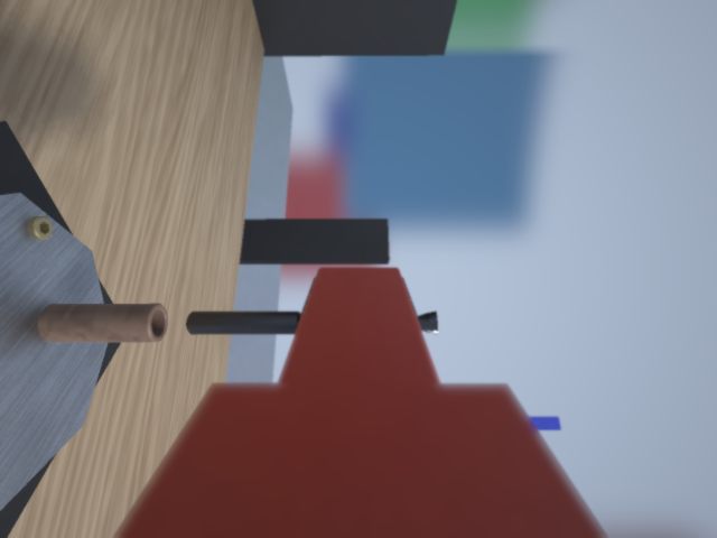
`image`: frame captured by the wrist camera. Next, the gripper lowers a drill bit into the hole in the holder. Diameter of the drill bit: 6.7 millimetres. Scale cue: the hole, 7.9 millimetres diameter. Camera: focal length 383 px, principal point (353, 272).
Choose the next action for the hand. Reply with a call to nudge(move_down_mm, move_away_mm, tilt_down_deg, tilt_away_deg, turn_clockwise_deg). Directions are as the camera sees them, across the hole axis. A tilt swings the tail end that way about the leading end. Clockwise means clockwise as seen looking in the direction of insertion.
nudge(0.0, 0.1, 0, 0, 0)
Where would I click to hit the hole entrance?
(159, 322)
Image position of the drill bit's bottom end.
(190, 322)
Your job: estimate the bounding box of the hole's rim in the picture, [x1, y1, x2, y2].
[152, 309, 166, 336]
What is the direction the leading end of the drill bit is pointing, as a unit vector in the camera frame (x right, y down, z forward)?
[-1.00, 0.00, 0.01]
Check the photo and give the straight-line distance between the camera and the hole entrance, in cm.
12.4 cm
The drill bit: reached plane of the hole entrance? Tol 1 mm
no
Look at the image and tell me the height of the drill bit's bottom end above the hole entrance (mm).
9 mm
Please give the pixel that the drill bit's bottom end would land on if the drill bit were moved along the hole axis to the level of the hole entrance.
(159, 322)
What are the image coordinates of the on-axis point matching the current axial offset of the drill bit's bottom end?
(190, 322)
